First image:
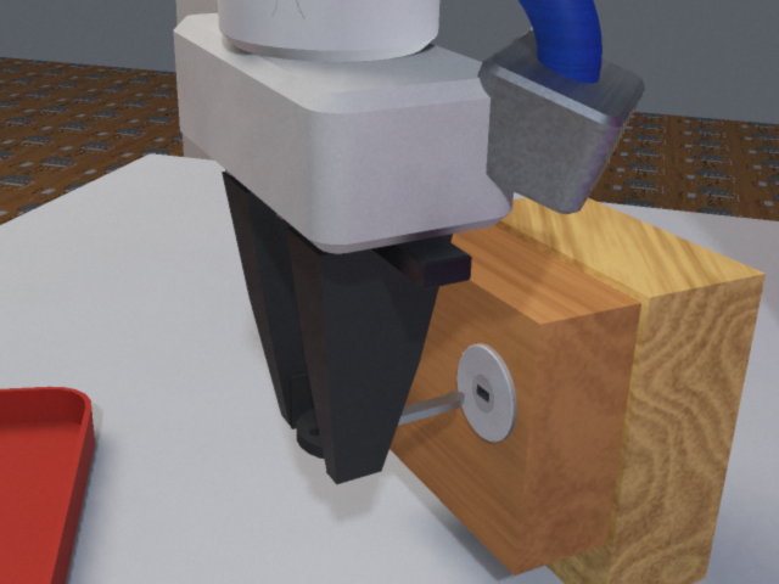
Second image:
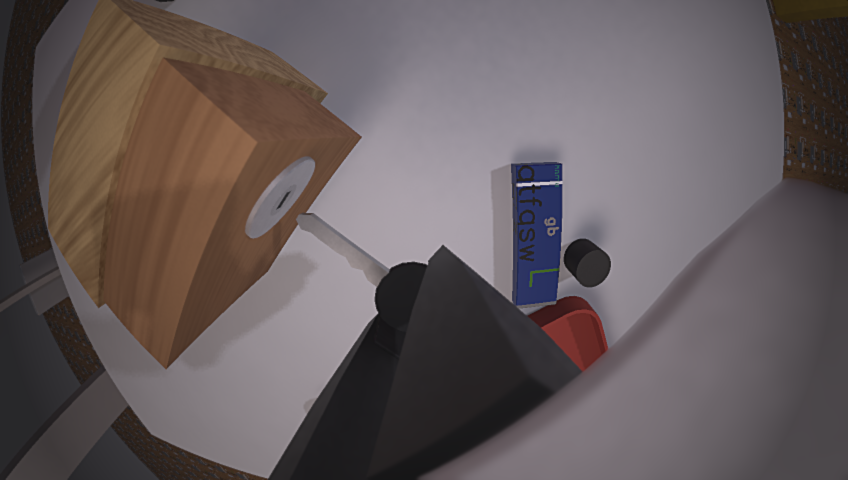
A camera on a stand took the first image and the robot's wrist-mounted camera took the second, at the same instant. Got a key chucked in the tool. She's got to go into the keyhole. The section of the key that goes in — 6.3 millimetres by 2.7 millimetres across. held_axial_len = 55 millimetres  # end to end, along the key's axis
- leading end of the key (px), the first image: (462, 396)
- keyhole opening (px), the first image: (483, 393)
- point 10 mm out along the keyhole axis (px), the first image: (455, 400)
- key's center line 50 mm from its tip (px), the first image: (317, 437)
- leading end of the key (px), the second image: (299, 216)
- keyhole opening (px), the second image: (283, 200)
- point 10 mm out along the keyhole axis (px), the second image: (307, 220)
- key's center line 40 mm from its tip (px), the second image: (403, 292)
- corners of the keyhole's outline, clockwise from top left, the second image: (286, 192), (291, 190), (280, 207), (275, 209)
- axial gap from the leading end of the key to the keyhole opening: 7.1 mm
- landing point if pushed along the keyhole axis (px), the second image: (282, 201)
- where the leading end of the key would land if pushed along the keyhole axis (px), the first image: (482, 392)
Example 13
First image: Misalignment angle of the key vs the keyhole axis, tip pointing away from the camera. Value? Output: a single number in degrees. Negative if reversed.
2
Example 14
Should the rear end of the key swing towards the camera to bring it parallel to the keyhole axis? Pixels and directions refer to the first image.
no
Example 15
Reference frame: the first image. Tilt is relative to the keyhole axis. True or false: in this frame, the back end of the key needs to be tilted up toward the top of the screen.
True
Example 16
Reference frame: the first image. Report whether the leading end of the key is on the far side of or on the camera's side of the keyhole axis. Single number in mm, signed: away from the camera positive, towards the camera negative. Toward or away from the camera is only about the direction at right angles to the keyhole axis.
0.3
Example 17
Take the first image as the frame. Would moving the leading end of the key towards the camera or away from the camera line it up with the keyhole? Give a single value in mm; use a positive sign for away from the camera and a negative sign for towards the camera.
-0.3
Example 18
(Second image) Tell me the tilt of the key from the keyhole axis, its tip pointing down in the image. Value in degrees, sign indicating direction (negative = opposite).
3
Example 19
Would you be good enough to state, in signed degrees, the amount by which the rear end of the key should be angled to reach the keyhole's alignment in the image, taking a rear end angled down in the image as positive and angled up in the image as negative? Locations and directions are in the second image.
+3°
